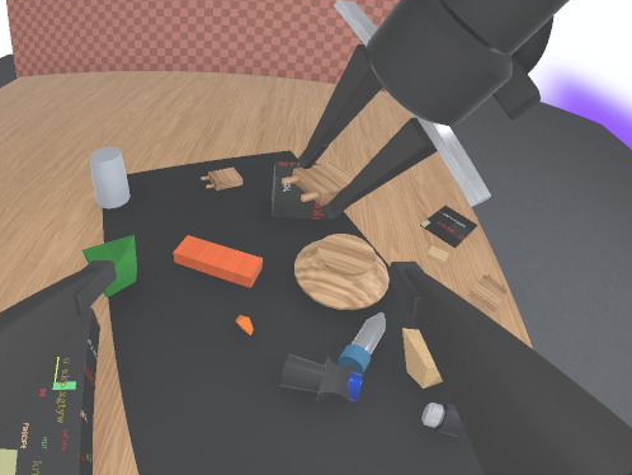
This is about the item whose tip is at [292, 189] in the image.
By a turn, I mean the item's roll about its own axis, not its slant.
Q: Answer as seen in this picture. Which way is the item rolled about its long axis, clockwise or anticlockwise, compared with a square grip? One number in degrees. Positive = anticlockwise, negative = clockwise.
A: 29

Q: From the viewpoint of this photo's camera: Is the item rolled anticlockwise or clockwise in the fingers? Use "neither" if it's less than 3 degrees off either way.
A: Anticlockwise
